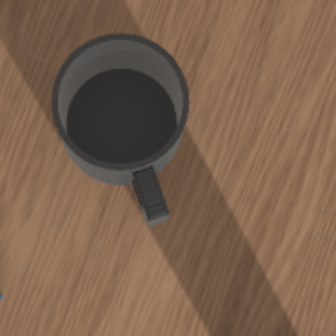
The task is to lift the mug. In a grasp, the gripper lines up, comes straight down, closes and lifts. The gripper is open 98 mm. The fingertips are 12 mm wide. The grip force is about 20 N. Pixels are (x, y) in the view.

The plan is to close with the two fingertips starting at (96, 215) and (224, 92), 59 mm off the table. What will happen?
It's held firmly, and lifts cleanly.
